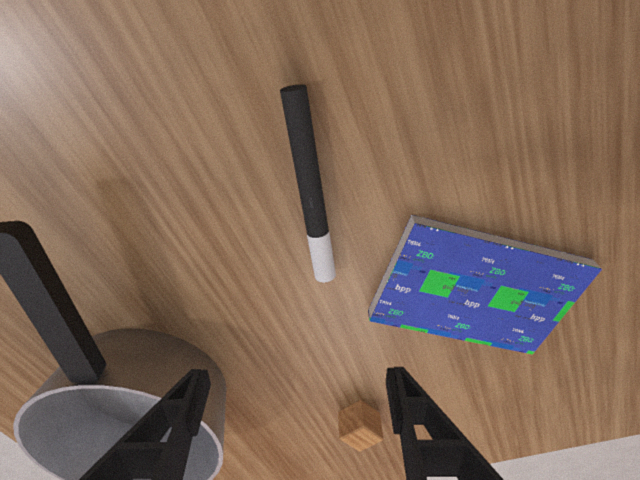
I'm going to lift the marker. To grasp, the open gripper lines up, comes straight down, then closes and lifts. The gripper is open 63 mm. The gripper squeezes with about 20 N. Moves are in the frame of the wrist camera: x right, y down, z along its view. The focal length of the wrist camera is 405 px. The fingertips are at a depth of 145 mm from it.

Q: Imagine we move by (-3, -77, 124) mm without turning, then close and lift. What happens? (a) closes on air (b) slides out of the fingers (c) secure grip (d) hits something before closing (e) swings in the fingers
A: b

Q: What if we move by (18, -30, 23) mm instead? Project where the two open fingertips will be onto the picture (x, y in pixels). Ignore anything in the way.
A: (268, 284) and (420, 282)
